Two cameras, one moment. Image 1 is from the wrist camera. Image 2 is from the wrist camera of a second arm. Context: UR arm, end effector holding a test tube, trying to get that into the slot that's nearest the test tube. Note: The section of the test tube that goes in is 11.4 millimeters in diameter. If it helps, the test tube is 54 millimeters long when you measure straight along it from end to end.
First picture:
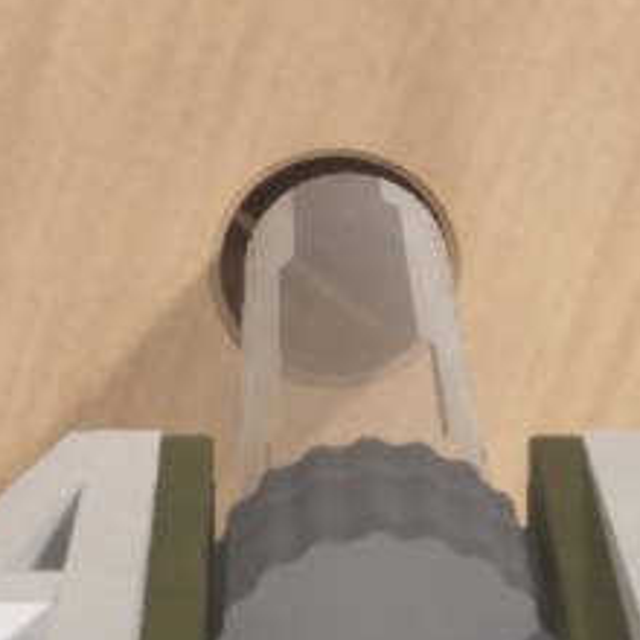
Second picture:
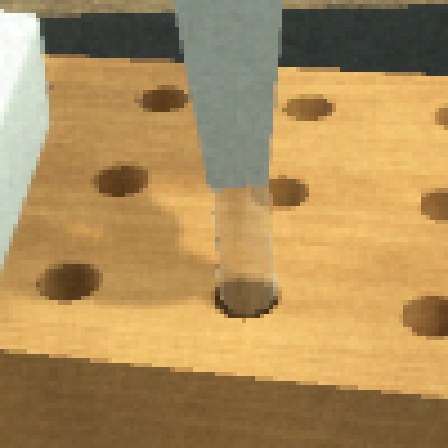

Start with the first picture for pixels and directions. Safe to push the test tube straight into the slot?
No. Move the test tube 0.7 mm left. Then slide it straight in.
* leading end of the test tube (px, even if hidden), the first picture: [346, 266]
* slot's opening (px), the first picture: [334, 270]
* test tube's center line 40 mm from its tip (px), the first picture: [370, 556]
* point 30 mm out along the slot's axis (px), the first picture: [343, 473]
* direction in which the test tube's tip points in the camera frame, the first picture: [-0.01, -0.39, 0.92]
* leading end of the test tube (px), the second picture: [248, 297]
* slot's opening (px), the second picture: [246, 296]
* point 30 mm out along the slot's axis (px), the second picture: [237, 174]
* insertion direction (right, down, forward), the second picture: [0.06, 0.88, 0.47]
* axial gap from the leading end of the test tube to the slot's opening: 0.2 mm
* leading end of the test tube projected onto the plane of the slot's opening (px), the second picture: [248, 298]
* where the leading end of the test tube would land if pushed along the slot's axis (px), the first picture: [346, 265]
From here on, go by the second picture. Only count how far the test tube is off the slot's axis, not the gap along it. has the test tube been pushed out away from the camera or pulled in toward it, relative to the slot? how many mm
pulled in toward the camera, 0.6 mm
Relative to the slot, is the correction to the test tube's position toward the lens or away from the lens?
Away from the lens
